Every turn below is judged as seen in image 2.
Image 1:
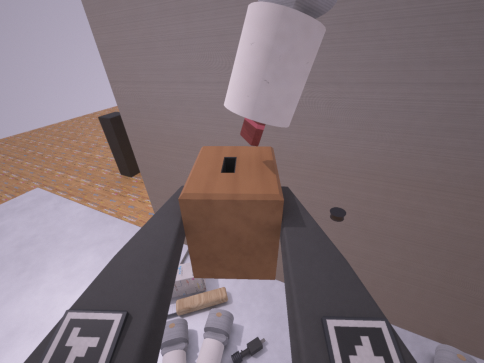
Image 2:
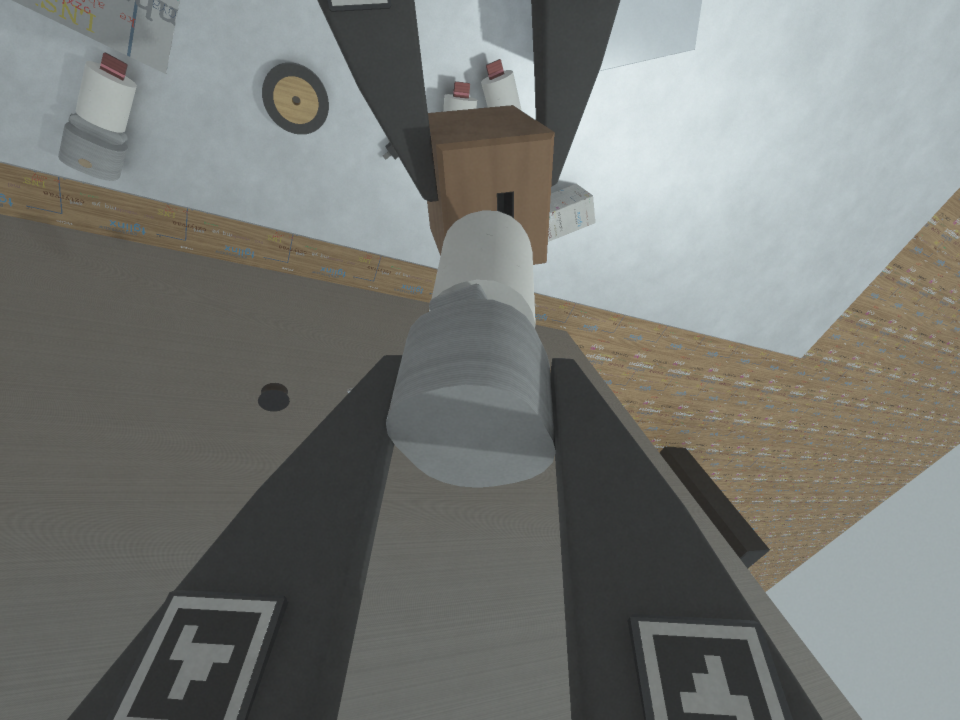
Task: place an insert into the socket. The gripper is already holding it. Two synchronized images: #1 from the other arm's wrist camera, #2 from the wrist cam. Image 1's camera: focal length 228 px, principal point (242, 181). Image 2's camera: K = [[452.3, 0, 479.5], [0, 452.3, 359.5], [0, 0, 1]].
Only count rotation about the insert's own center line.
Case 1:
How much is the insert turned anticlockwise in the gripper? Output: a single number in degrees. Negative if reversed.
23

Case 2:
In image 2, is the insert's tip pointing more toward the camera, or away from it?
away
